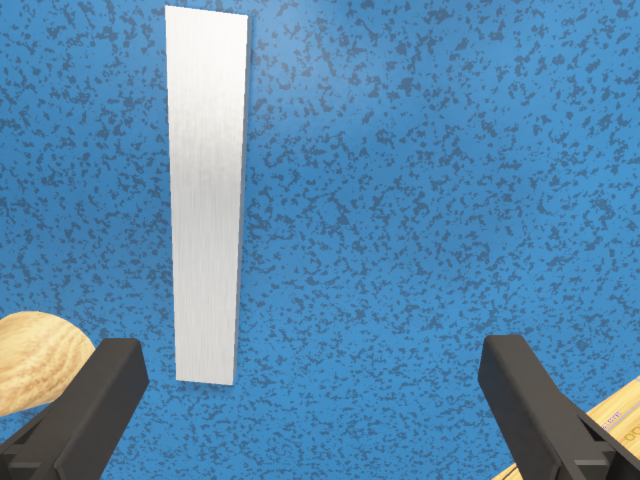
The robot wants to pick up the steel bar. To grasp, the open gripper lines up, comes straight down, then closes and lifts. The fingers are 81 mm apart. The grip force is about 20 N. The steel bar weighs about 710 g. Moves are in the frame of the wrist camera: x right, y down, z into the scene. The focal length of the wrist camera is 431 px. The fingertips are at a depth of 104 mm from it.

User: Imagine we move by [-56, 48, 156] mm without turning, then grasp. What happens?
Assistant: It swings in the fingers, since they grip too far from its center of mass.

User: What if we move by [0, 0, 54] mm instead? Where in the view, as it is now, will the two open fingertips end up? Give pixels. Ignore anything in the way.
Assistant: [205, 320] and [425, 318]

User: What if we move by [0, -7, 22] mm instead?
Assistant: [176, 316] and [451, 314]

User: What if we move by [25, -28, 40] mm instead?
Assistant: [269, 245] and [511, 242]
